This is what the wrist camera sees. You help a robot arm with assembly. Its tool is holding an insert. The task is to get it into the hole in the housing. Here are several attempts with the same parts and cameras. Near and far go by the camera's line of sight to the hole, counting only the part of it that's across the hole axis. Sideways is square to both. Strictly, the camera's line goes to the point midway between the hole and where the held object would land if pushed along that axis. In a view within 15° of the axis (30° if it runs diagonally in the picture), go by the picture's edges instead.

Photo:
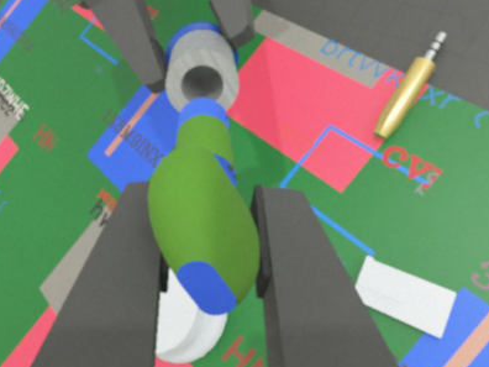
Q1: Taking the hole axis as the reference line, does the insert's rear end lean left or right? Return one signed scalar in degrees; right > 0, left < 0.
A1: 0

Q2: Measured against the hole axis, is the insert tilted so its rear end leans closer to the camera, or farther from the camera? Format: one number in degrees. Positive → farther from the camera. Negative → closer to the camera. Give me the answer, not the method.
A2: 0

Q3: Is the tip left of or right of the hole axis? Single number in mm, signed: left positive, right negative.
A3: 0.0

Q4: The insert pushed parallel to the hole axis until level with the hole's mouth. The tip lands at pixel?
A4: (202, 85)

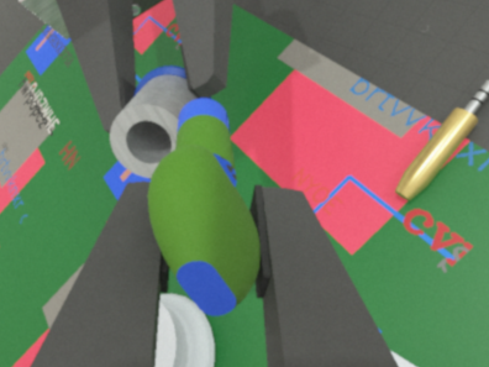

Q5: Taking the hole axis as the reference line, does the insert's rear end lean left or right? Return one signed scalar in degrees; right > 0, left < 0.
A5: 9

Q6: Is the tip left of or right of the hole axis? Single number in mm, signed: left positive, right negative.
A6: -7.4

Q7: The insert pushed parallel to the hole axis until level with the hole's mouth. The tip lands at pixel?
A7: (204, 117)

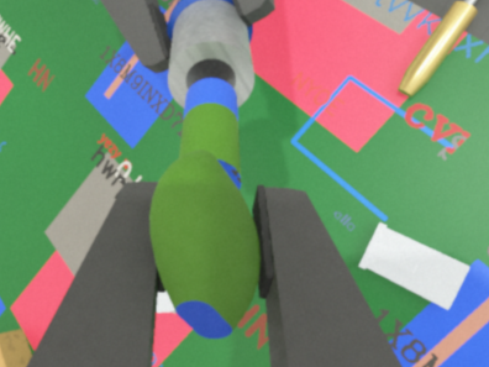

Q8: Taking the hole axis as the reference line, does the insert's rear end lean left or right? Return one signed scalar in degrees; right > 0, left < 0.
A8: -2

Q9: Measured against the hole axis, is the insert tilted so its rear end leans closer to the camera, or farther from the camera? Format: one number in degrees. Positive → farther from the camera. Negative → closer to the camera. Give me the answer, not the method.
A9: 0

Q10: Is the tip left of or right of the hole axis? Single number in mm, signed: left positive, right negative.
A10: 0.0

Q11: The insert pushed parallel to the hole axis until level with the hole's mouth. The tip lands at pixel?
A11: (210, 80)
